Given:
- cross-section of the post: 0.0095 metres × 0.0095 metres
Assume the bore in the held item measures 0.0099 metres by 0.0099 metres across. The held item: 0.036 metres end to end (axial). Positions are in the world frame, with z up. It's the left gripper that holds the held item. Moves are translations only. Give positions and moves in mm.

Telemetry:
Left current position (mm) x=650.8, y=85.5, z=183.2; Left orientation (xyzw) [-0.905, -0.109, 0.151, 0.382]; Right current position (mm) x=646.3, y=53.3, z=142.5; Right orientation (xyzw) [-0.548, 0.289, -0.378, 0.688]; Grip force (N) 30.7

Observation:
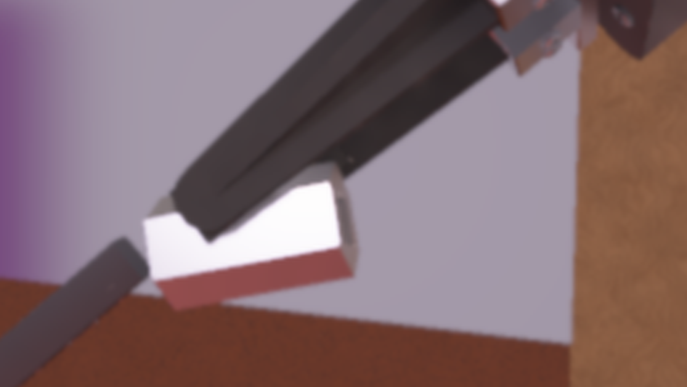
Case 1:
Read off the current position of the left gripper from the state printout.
x=650.8, y=85.5, z=183.2
